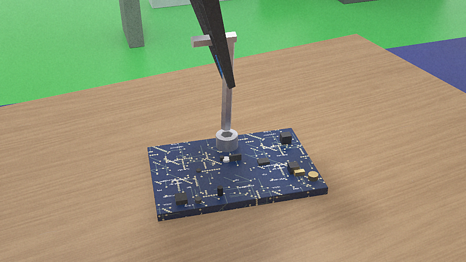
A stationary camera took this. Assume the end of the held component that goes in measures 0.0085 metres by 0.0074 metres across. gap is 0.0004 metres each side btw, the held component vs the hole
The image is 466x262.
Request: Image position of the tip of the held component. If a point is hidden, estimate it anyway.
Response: (226, 128)
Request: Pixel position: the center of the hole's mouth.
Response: (226, 134)
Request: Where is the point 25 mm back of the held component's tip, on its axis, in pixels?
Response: (227, 101)
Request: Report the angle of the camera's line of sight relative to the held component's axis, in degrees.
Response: 55
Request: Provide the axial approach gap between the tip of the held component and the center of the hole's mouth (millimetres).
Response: 3.5
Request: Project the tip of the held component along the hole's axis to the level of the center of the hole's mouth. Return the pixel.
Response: (226, 132)
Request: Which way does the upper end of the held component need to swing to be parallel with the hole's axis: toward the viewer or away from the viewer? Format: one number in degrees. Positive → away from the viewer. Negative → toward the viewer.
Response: 3
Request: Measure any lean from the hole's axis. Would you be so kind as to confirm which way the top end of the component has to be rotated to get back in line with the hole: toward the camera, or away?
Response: Away
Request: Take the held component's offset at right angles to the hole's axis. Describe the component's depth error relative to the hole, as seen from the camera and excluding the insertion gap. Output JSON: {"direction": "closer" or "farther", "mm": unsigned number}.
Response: {"direction": "farther", "mm": 3.0}
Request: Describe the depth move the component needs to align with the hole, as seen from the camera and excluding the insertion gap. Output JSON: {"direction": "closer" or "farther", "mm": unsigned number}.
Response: {"direction": "closer", "mm": 3.0}
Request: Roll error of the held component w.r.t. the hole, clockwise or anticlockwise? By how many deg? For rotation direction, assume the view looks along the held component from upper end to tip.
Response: Hard to tell from this view: somewhere between 2° anticlockwise and 42° anticlockwise. I'd look again from closer, or from another side.
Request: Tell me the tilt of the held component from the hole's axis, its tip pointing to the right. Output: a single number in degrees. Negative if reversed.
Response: -3
